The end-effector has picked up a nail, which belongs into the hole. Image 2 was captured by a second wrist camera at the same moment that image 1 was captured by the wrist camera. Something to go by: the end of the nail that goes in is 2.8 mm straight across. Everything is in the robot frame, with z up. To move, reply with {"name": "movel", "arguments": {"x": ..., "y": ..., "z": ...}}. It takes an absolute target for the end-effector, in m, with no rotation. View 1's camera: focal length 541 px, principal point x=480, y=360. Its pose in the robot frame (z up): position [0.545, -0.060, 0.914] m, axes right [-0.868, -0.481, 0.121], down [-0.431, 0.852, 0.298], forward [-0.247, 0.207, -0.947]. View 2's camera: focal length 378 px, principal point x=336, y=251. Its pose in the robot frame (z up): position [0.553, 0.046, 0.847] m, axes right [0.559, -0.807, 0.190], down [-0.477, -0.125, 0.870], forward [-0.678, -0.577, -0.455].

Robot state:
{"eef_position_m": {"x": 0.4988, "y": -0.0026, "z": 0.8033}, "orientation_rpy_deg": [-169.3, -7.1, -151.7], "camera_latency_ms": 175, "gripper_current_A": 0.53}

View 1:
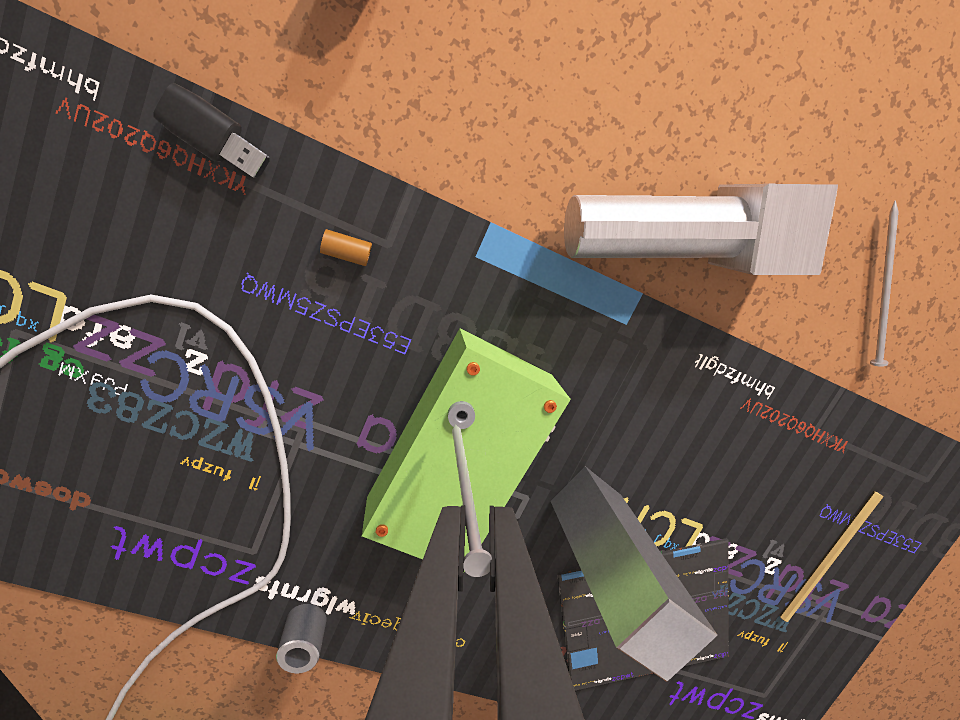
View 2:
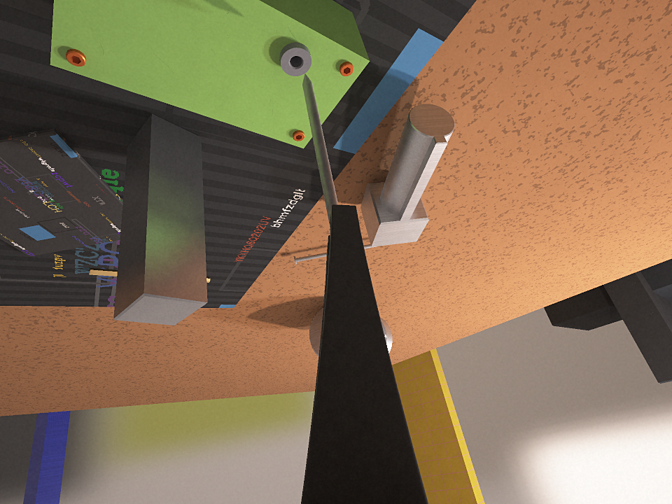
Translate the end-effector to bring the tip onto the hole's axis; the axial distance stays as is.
{"name": "movel", "arguments": {"x": 0.4957, "y": -0.0029, "z": 0.8033}}
